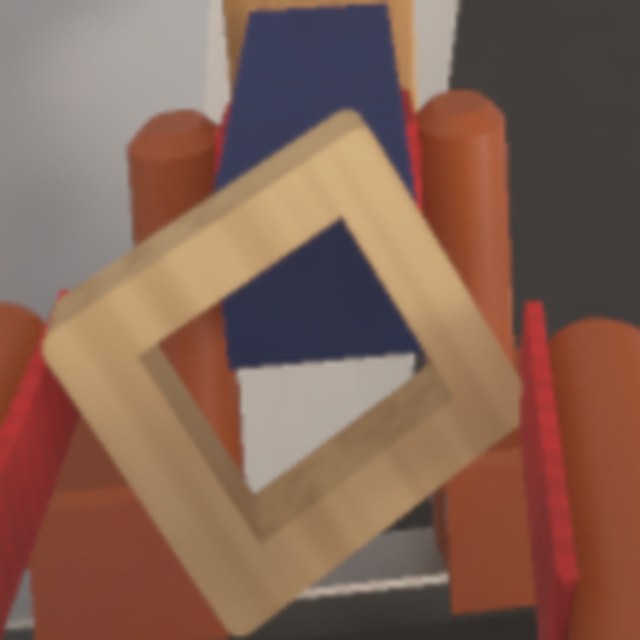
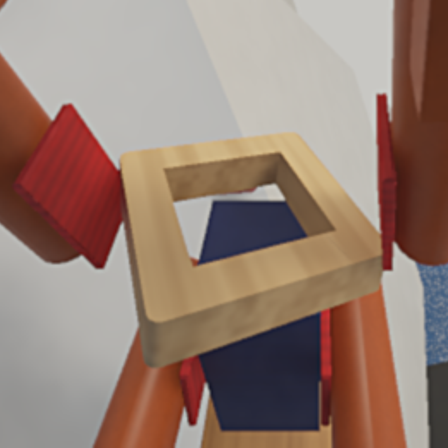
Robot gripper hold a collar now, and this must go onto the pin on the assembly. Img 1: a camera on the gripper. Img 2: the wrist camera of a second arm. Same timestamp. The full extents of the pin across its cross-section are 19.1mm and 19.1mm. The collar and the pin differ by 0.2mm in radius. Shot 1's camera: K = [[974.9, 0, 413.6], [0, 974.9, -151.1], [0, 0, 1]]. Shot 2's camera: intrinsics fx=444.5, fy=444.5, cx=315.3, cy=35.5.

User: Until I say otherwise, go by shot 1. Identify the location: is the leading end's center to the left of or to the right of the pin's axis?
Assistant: Left
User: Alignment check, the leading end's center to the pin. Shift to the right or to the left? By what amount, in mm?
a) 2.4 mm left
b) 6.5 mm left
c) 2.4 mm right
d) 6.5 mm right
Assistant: c
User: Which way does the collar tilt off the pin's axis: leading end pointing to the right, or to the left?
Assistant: Left
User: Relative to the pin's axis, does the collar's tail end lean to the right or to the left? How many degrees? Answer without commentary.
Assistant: 8° right
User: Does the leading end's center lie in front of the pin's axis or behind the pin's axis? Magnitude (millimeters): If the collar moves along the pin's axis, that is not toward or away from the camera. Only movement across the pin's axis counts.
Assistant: 1.6 mm behind
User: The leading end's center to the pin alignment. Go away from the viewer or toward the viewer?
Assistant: Toward
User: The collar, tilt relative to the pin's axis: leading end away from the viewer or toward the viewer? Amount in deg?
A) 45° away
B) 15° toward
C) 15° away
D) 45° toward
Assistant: C
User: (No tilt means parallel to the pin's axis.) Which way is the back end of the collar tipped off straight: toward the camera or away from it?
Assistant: The back end is tipped toward the camera.
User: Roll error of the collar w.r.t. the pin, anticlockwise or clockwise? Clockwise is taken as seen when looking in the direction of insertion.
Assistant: Anticlockwise
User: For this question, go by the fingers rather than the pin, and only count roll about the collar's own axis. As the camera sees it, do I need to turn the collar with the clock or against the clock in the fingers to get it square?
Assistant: with
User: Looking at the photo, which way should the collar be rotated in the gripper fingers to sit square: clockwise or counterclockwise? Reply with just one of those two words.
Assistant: clockwise
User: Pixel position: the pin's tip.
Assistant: [319, 279]
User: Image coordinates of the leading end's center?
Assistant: [292, 339]
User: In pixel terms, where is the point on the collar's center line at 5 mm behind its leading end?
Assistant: [299, 367]
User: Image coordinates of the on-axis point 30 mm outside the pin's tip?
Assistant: [315, 579]
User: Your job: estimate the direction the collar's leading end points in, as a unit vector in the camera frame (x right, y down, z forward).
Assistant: [-0.23, 0.01, 0.97]
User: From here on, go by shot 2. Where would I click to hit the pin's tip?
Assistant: [260, 251]
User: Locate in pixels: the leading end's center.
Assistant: [240, 235]
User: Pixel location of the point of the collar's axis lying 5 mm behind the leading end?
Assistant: [244, 207]
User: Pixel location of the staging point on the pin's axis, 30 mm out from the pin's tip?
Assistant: [244, 107]
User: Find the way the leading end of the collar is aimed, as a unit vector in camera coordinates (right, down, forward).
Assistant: [-0.16, 0.94, 0.30]
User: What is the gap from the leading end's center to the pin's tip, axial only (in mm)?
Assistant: 6.1
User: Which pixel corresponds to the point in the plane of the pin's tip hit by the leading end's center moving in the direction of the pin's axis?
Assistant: [243, 259]
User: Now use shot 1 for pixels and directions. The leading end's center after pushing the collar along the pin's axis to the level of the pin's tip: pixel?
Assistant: [295, 293]
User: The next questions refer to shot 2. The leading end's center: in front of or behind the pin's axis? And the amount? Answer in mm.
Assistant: 0.7 mm in front
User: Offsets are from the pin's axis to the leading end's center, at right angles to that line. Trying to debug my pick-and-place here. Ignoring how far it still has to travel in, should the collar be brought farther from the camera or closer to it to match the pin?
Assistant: Farther
